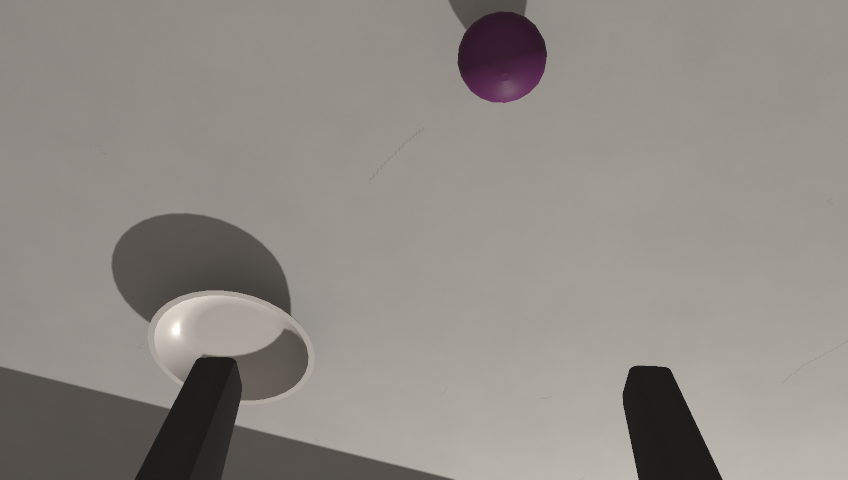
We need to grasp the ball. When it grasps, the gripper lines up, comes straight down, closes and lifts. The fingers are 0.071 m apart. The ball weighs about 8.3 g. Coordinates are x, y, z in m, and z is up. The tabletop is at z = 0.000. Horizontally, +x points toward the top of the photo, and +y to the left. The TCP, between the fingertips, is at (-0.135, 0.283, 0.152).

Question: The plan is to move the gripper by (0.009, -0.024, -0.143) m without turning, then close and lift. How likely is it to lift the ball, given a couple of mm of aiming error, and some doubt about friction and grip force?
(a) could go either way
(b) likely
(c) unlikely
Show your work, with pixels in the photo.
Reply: Open fingertips: (403, 34) and (613, 36)
Their height above the table: 0.010 m
Way in: clear.
The fingers overlap it by 0.020 m from their tips.
Width at the pads: 0.029 m
Once gripped, the pads press on it head-on.
Weight: about 8.3 g
Center of mass: (501, 57), 0.006 m horizontally from the middle of where it's gripped
The pads can hold that.
Answer: b

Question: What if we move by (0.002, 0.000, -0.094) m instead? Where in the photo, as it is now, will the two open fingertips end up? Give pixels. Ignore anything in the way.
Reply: (314, 121) and (559, 124)

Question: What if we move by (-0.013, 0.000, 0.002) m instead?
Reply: (250, 426) and (616, 434)
